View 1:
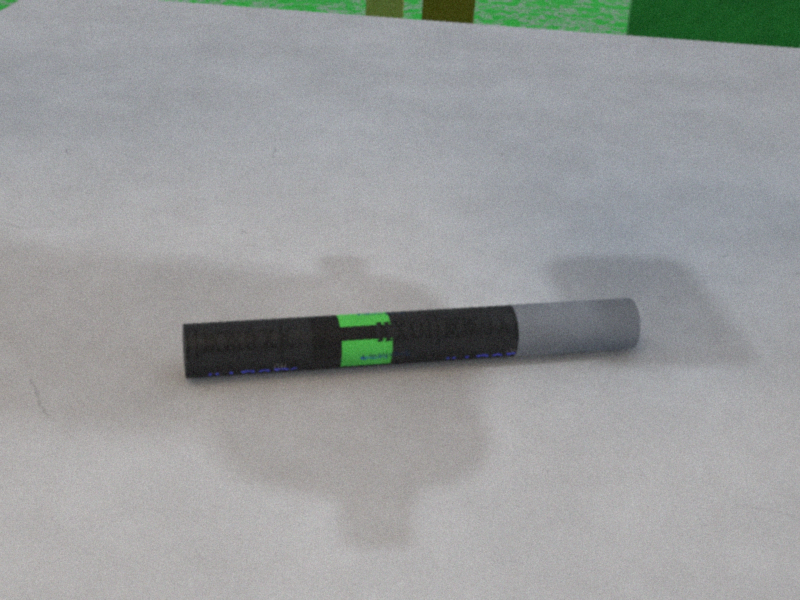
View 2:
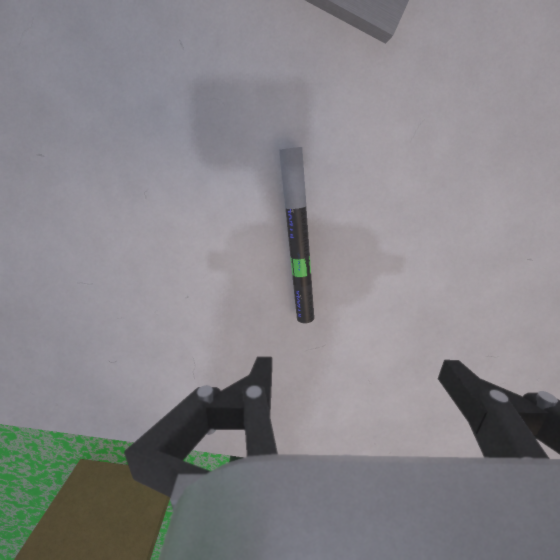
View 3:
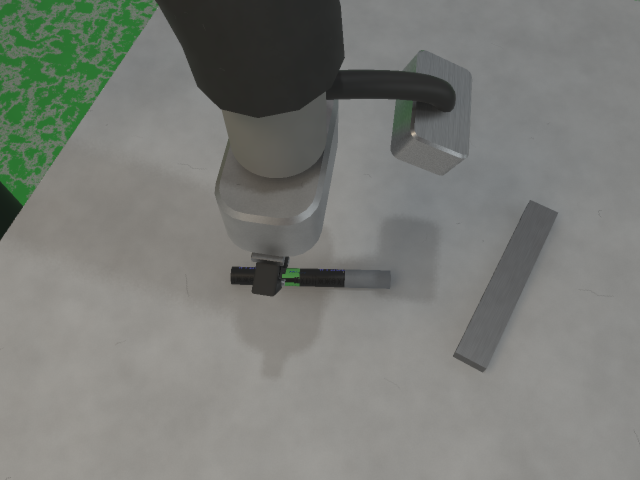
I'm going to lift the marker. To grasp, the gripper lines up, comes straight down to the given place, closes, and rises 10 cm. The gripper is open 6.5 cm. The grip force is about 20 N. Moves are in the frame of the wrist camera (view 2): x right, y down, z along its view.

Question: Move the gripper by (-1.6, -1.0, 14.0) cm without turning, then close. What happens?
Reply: It's held firmly, and lifts cleanly.
